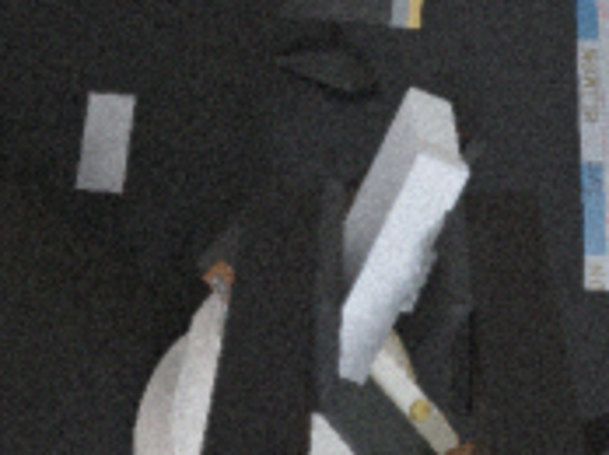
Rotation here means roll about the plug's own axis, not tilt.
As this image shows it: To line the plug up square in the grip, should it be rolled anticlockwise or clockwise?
Anticlockwise
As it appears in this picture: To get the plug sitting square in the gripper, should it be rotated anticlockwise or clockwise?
Anticlockwise
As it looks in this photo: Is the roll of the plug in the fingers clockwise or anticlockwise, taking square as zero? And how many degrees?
Clockwise, 24°
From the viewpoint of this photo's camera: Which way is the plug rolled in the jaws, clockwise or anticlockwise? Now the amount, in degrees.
Clockwise, 24°
